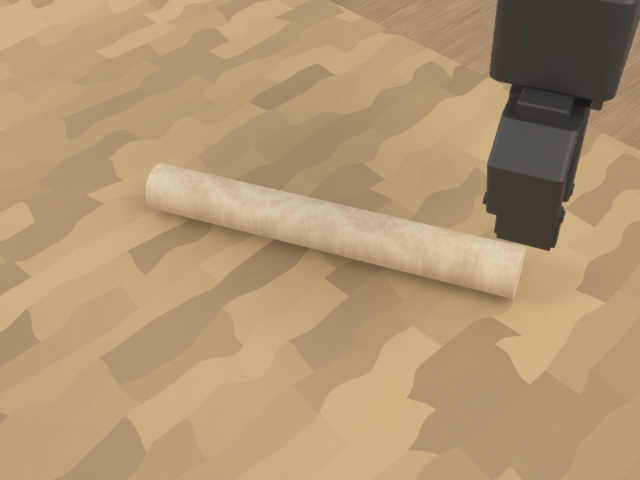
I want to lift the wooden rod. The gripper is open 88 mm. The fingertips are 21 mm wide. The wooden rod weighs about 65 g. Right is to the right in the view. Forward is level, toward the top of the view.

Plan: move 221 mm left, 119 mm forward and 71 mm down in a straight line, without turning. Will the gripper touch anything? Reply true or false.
false
